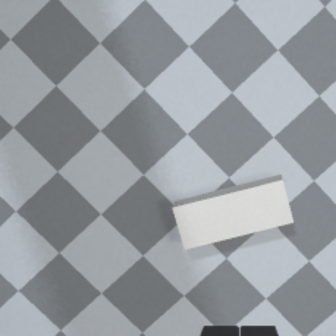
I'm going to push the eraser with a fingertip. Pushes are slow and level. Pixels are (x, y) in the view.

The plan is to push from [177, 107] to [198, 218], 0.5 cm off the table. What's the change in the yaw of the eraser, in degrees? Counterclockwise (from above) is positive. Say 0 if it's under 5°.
30
